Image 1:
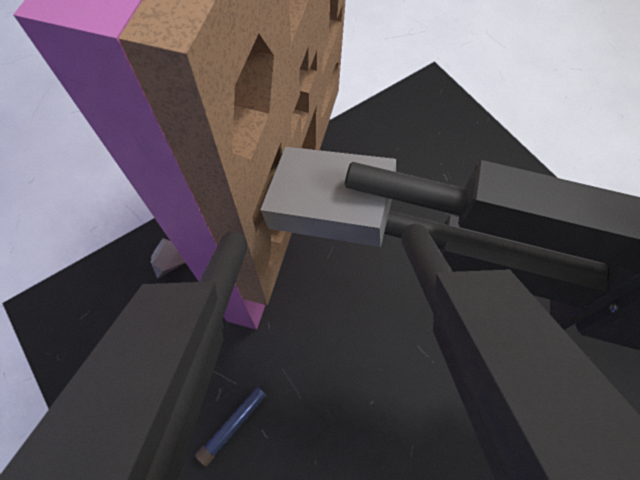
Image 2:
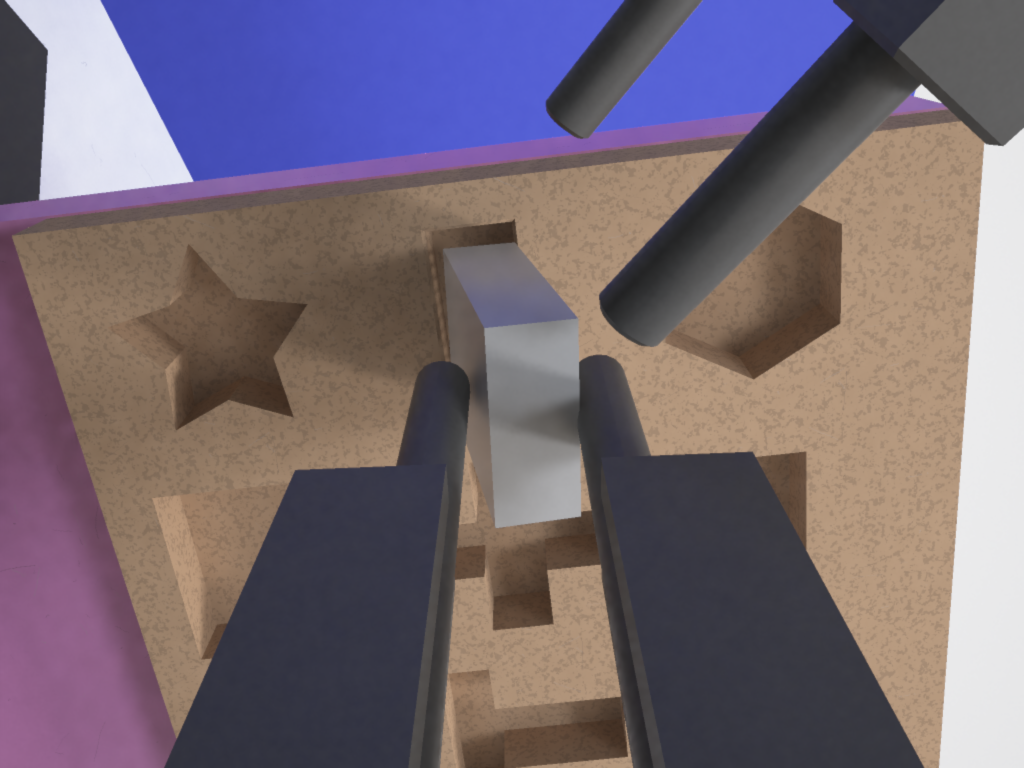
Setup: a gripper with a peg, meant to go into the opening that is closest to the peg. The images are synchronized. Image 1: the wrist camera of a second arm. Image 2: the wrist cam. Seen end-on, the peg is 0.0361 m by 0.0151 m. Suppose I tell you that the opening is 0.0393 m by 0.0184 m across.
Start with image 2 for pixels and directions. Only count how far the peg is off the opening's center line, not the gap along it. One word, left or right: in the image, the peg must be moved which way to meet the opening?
left

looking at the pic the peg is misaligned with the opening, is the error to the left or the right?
to the right

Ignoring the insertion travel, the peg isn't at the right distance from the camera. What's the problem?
It's too far from the camera.

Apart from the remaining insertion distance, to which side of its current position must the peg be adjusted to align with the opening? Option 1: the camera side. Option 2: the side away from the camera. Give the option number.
1

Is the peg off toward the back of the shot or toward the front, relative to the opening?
Toward the back

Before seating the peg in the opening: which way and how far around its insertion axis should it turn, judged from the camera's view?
counterclockwise 4°

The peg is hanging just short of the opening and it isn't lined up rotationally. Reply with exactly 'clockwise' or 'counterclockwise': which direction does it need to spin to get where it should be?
counterclockwise

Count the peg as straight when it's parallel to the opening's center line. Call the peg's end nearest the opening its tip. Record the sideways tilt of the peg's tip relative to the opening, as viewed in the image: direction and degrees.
Left, 11°

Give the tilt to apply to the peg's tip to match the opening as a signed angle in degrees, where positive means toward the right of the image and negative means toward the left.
+11°

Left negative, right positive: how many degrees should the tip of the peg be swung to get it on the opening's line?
11°
